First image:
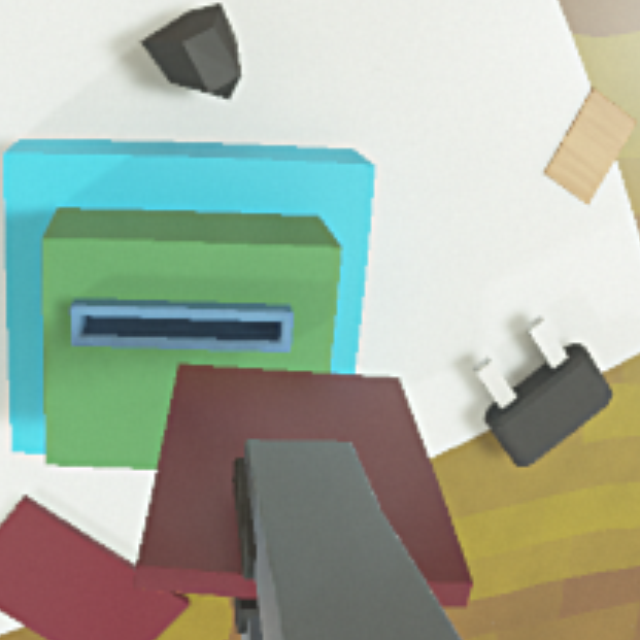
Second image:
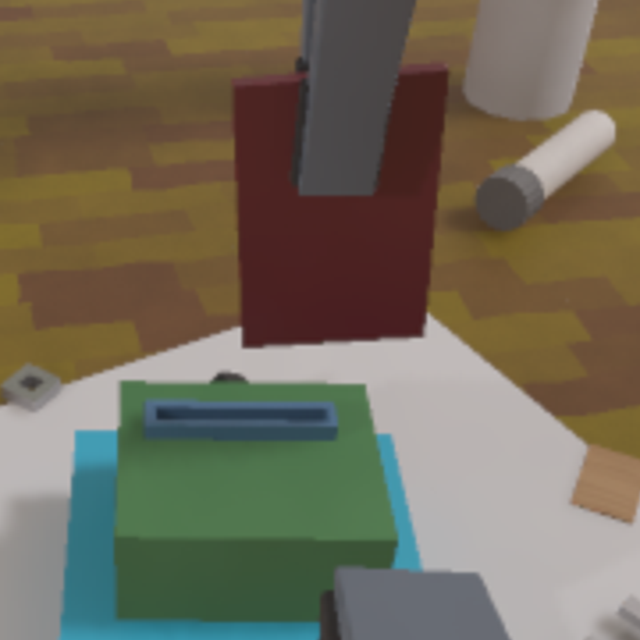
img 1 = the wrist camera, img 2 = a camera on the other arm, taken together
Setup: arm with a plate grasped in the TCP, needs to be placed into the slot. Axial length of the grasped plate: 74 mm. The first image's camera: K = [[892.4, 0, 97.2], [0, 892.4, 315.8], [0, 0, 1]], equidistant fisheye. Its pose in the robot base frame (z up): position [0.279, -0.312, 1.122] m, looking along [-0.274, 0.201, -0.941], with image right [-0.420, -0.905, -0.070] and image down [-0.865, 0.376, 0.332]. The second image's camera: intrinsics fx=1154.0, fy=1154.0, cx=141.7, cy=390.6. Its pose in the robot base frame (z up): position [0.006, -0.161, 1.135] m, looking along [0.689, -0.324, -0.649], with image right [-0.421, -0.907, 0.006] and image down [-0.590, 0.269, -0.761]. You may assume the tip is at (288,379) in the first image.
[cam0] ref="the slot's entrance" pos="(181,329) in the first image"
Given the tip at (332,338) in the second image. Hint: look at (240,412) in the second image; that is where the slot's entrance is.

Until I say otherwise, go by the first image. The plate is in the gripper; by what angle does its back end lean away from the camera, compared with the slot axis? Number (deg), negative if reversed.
-1
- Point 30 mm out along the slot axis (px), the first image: (184,380)
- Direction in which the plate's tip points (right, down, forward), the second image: [0.08, 0.76, 0.64]
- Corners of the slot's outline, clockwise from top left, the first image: (81,316), (282,322), (280,342), (81,335)
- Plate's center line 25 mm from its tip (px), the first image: (293,432)
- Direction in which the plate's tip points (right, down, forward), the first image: [0.16, -0.33, 0.93]
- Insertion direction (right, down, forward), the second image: [-0.01, 0.76, 0.65]
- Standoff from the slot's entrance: 26.6 mm
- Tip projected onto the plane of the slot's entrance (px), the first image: (274,334)
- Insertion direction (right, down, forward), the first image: [0.07, -0.33, 0.94]
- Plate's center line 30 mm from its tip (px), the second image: (334,241)
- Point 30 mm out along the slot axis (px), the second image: (247,325)
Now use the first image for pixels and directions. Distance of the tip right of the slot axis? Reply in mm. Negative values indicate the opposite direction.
21.3
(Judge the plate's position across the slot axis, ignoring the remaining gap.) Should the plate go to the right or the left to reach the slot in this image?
The left
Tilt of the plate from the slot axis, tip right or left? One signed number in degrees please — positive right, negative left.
5
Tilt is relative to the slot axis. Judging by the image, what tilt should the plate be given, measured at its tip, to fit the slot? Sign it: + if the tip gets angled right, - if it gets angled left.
-5°
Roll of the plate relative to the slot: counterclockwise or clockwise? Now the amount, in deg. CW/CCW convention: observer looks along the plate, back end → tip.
0 degrees
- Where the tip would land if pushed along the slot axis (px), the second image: (321,415)
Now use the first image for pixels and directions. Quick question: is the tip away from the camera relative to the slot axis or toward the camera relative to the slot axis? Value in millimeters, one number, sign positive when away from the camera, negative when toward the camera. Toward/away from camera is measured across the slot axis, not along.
5.8
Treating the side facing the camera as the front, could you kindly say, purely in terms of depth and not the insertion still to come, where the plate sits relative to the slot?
Behind it
